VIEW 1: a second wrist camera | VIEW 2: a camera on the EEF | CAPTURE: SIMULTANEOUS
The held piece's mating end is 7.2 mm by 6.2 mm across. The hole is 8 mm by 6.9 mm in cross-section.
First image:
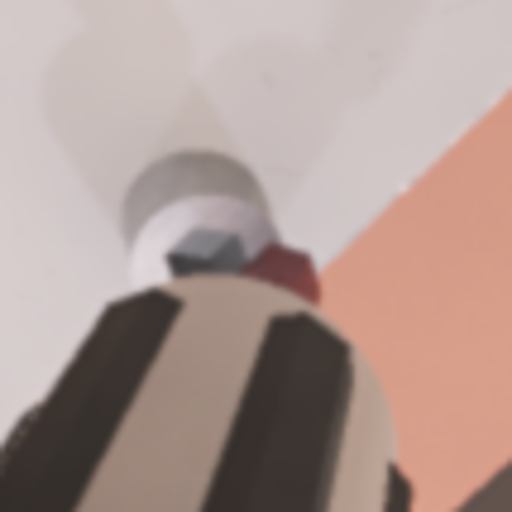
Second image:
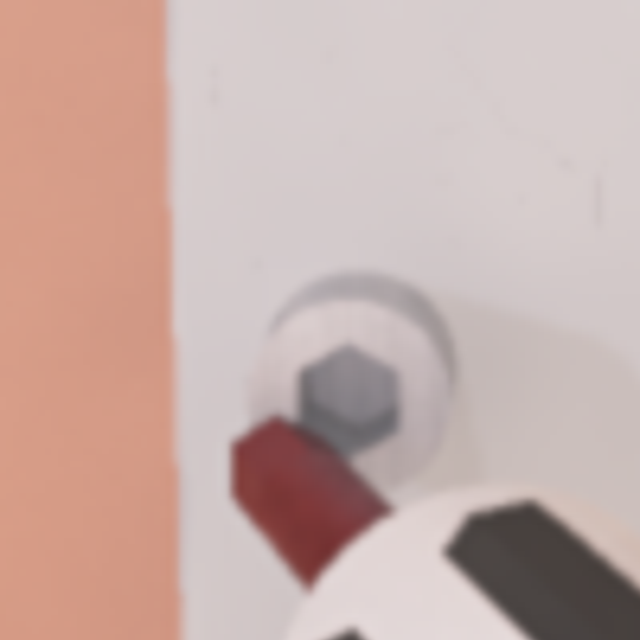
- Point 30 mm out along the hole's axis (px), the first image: [260, 447]
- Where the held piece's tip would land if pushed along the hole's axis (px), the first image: [277, 268]
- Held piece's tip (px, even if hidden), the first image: [281, 279]
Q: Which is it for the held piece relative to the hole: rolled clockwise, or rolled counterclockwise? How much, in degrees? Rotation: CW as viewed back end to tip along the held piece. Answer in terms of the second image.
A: 0.9° clockwise
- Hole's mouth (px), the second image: [348, 401]
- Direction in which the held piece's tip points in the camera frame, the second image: [-0.29, -0.12, 0.95]
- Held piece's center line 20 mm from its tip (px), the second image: [354, 554]
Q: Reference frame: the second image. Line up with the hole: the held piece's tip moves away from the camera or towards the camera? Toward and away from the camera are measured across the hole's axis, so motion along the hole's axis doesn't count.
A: Towards
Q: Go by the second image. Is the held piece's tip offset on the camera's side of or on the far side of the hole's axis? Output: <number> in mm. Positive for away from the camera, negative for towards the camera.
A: 5.1
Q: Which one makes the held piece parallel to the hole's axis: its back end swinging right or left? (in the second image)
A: Left
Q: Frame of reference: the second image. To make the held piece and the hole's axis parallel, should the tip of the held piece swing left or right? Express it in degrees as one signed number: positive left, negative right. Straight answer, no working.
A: -18.6
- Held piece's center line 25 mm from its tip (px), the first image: [253, 357]
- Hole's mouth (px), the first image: [208, 264]
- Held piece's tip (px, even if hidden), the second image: [274, 464]
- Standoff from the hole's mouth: 2.1 mm
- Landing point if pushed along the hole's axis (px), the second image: [277, 456]
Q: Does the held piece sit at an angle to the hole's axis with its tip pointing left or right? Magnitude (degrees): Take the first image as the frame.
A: 9.7° right
